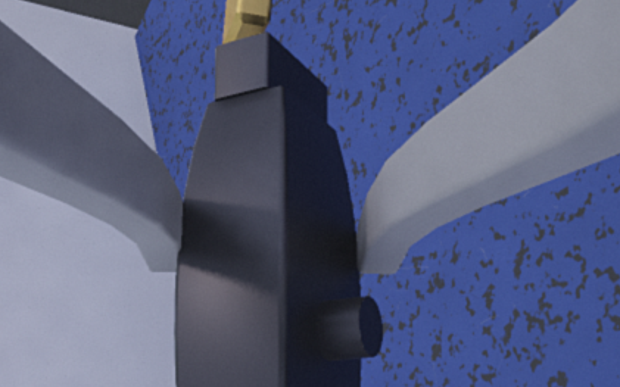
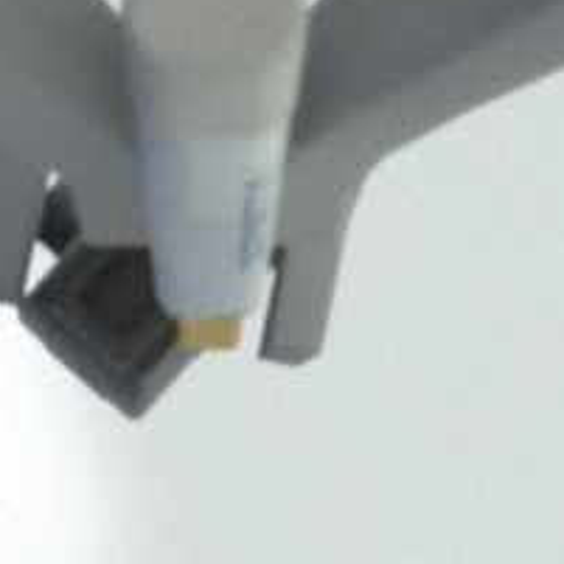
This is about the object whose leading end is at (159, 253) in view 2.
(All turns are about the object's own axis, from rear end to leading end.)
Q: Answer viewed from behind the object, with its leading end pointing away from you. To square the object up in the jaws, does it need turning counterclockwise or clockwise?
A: clockwise
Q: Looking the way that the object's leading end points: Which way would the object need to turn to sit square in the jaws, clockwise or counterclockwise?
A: clockwise
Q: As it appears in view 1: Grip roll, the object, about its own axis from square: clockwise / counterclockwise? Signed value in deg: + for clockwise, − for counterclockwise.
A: -29
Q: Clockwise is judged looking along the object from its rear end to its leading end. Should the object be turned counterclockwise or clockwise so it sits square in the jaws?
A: clockwise
